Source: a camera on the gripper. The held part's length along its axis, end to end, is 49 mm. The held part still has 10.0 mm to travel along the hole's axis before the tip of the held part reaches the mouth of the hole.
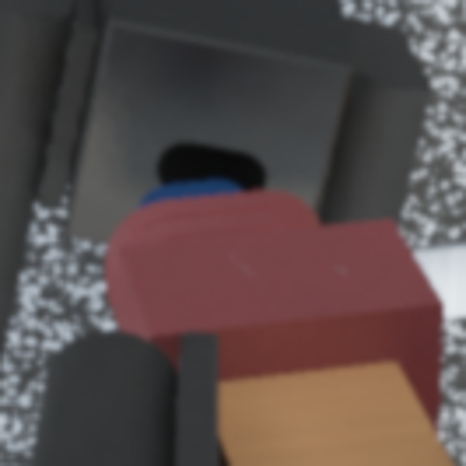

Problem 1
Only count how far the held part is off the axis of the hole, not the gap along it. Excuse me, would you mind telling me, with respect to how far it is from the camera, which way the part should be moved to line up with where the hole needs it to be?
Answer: Farther from the camera

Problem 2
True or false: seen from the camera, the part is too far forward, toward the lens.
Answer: True
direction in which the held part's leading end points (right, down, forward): [-0.20, -0.31, 0.93]
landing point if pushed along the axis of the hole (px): (190, 145)

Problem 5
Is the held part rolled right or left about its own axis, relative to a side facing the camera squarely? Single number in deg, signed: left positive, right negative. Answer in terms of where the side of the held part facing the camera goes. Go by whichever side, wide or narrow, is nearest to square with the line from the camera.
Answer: -21
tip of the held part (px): (190, 208)
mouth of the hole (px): (211, 174)

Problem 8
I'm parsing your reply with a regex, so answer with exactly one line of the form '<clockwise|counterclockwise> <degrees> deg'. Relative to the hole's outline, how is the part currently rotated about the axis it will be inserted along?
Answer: counterclockwise 12 deg

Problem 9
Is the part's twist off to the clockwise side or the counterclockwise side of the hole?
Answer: counterclockwise
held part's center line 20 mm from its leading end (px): (258, 360)

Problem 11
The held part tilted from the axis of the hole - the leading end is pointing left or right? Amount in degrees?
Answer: left, 12°

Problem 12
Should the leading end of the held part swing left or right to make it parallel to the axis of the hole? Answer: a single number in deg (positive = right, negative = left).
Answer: 12
